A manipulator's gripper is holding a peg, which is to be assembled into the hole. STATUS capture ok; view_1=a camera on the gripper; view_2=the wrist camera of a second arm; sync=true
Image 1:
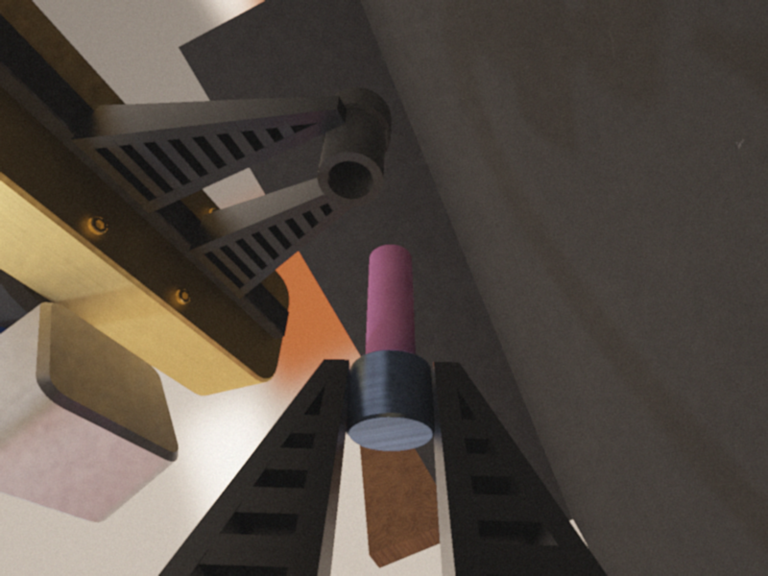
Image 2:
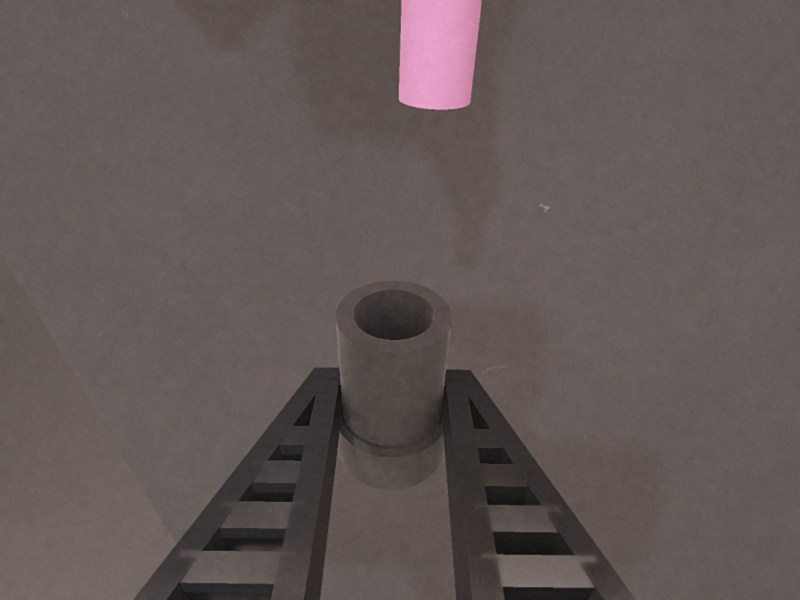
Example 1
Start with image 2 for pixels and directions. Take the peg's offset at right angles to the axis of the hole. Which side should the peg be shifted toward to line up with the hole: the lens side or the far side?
the lens side

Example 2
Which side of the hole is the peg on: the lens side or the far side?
the far side

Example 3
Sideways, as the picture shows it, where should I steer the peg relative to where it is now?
Further left

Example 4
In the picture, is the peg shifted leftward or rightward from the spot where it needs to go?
It's shifted rightward.
